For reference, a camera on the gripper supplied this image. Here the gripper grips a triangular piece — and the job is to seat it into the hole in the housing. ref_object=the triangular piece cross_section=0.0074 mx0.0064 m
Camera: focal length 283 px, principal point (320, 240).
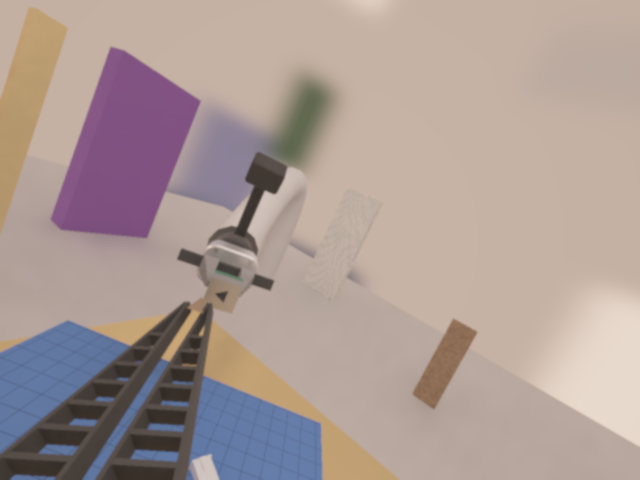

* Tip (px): (199, 304)
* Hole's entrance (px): (222, 295)
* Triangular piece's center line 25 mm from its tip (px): (198, 304)
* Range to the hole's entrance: 20.8 cm
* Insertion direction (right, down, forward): [-0.26, -0.11, 0.96]
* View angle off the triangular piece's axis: 2°
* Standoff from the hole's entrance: 6.9 mm
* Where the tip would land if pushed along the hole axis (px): (201, 300)
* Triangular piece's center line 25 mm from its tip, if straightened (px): (193, 318)
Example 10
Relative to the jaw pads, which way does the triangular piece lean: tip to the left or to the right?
Left
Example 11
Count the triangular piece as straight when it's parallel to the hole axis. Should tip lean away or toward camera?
toward
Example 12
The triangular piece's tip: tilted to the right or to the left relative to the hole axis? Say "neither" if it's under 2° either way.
neither
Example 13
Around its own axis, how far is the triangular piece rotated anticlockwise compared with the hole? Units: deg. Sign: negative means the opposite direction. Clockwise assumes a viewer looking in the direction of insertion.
27
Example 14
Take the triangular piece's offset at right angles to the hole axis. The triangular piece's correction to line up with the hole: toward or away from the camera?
Toward
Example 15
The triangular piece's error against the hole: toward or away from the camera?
Away
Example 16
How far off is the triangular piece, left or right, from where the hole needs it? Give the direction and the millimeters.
11.7 mm left
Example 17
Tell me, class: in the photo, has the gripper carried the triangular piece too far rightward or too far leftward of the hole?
It has carried it too far leftward.
